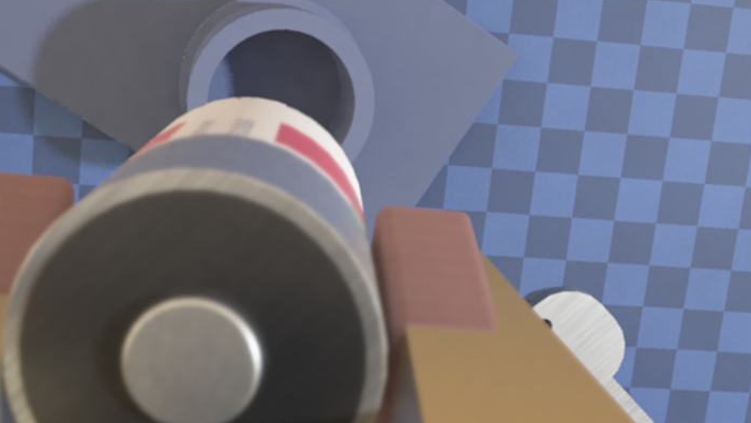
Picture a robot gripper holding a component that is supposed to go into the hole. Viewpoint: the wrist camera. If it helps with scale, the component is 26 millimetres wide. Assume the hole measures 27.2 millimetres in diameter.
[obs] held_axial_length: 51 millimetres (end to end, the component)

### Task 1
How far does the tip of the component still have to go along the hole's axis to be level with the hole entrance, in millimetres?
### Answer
Hard to tell when looking along the axis: roughly 71 to 92 mm. A side view would settle it.
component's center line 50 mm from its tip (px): x=192, y=360
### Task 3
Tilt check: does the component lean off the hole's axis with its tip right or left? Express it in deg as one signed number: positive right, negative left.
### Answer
6
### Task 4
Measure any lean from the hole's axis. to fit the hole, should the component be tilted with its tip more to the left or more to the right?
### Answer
left
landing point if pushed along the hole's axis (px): x=229, y=113
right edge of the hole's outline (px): x=355, y=102
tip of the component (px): x=246, y=211
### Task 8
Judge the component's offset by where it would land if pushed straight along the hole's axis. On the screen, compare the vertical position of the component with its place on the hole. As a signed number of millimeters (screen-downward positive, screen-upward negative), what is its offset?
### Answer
+1.7 mm
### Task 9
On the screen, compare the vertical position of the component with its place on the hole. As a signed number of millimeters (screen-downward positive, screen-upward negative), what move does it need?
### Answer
-1.7 mm
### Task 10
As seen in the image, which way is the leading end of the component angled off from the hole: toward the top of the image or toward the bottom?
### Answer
bottom
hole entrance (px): x=281, y=103
